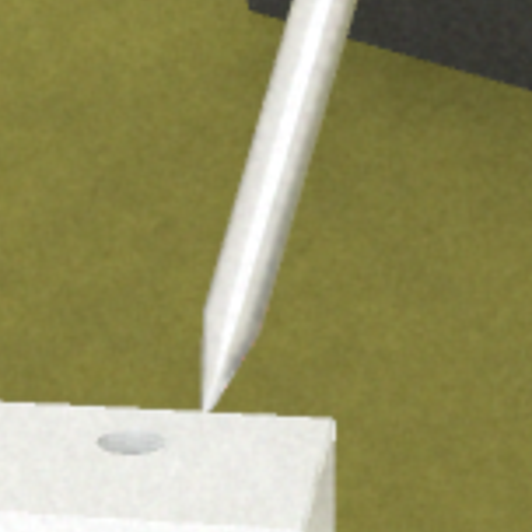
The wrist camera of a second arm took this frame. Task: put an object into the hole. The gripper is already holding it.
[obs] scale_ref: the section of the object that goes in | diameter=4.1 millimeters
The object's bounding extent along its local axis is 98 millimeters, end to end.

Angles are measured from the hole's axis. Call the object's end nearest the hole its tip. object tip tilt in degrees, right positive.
-17
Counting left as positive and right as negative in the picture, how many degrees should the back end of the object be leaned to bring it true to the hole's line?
17°
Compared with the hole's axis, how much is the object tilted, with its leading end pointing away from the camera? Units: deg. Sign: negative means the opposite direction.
-12
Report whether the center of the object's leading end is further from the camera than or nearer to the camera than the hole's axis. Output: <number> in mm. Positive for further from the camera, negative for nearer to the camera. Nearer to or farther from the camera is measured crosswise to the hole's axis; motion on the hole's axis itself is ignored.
-1.8
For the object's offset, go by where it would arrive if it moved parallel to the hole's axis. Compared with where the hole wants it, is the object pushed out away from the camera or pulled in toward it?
Pulled in
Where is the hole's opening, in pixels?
(131, 441)
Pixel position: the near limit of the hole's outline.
(131, 454)
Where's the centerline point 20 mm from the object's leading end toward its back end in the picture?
(289, 123)
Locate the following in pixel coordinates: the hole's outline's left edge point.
(96, 442)
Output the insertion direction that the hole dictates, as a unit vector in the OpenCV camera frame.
[0.01, 0.97, 0.26]
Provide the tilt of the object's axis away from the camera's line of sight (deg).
82°
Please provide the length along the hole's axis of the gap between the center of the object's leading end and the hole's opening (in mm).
2.9 mm
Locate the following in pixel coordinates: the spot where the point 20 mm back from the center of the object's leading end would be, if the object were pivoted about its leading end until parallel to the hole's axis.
(204, 119)
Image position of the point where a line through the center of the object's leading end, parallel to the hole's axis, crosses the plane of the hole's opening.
(206, 450)
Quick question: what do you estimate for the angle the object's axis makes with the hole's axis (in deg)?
20°
